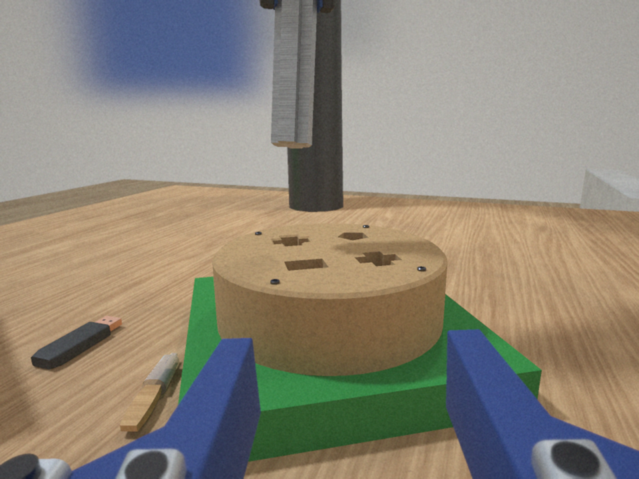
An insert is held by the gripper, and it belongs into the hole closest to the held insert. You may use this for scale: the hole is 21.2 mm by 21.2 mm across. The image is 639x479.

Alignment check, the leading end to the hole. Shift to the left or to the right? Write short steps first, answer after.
Leading end at (291, 146), hole at (291, 240)
Gap along the axis ≈ 54.1 mm
Pushed straight in, it lands at (293, 244)
Its miss has a component of 2.1 px to the right
Scale that way ≈ 1.76 px/mm
Offset = 2.1 / 1.76 = 1.2 mm
Answer: Left

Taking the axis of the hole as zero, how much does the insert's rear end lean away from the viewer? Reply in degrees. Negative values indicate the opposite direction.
11

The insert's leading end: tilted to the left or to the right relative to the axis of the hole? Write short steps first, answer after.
Leading end at (291, 146)
50 mm back along its center line: (294, 48)
If it were straight, that would be at (288, 43)
The difference has a component of 6.1 px to the right
At about 1.98 px/mm, that's 6.1 / 1.98 = 3.1 mm
Its rear end leans asin(3.1 / 50) = 4° that way, so its leading end points to the left
Answer: Left

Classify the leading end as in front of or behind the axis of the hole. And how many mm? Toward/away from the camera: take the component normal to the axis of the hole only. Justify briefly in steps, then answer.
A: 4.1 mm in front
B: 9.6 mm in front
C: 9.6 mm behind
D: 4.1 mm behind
Leading end at (291, 146), hole at (291, 240)
Gap along the axis ≈ 54.1 mm
Pushed straight in, it lands at (293, 244)
Its miss has a component of 4.7 px toward the viewer
Scale that way ≈ 0.49 px/mm
Offset = 4.7 / 0.49 = 9.6 mm
Answer: B

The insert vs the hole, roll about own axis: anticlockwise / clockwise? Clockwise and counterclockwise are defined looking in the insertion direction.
Clockwise
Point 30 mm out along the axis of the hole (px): (290, 188)
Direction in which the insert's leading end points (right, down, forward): [-0.04, 1.00, 0.08]
